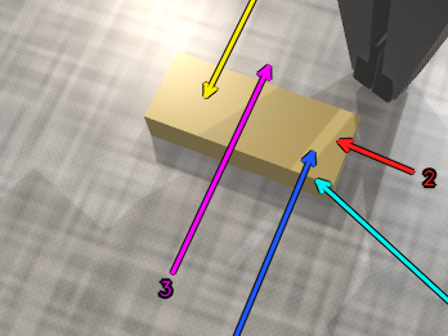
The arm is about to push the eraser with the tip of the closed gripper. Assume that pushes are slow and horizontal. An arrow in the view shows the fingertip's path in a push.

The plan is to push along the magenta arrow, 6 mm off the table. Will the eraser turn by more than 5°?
Yes.
